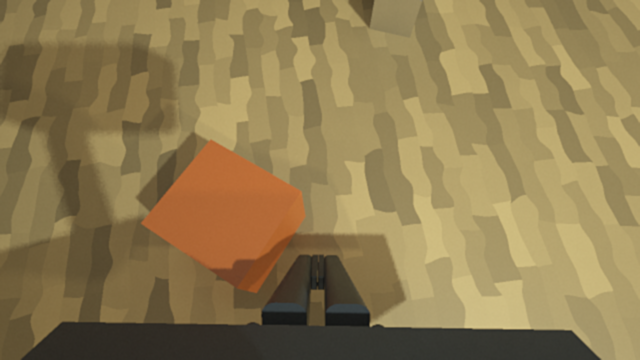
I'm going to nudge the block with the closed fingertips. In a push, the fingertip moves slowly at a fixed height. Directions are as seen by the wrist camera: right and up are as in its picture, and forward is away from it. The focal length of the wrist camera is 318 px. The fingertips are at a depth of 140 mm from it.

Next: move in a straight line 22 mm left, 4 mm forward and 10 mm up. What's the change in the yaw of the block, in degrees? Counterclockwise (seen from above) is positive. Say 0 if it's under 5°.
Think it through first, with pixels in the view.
The push goes from (318, 260) to (268, 234).
In the view, it goes mostly left.
The center of mass is at (234, 219).
The push's line passes through the center of mass.
Pushing left, through the center of mass, slides it with almost no turn.
Answer: 0

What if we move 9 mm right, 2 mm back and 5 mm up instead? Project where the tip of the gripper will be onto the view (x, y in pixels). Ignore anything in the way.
(339, 251)

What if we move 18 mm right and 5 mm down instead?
(358, 270)

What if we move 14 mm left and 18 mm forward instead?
(290, 250)
